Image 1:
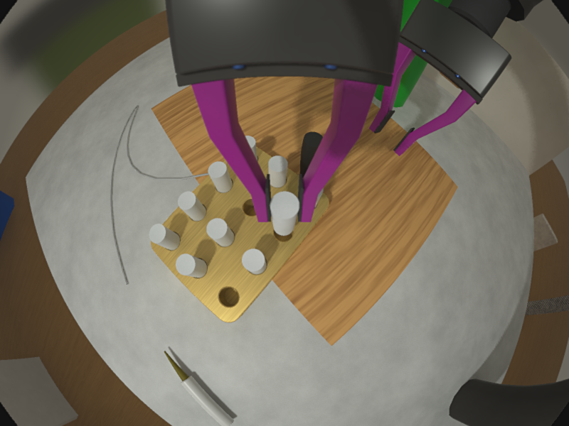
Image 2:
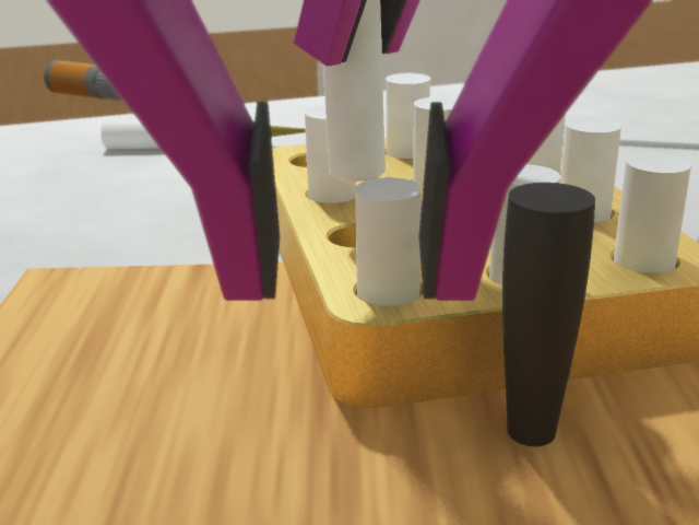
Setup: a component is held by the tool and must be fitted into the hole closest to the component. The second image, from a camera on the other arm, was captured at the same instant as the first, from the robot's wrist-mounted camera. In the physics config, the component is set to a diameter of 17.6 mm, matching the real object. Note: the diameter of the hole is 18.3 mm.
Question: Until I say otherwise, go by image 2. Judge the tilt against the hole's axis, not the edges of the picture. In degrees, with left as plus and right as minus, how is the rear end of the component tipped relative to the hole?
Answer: +2°

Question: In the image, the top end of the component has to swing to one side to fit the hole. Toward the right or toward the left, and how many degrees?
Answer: Toward the right, 2°

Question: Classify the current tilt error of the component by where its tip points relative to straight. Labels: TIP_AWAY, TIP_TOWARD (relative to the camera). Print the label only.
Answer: TIP_TOWARD

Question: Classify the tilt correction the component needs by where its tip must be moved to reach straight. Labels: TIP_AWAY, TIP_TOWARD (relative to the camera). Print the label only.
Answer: TIP_AWAY
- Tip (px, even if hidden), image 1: (283, 225)
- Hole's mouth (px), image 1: (283, 231)
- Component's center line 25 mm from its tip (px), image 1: (284, 217)
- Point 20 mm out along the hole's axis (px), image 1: (284, 225)
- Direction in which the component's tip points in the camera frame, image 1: [-0.01, 0.28, 0.96]
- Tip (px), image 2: (357, 174)
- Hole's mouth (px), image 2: (356, 234)
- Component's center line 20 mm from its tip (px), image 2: (354, 110)
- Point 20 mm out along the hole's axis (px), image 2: (355, 175)
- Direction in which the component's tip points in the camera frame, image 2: [0.05, 0.93, 0.37]
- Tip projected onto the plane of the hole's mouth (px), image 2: (358, 234)
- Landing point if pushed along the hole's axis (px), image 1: (282, 231)

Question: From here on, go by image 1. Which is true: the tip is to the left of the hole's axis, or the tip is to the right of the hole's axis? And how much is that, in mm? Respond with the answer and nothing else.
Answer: 0.8 mm left
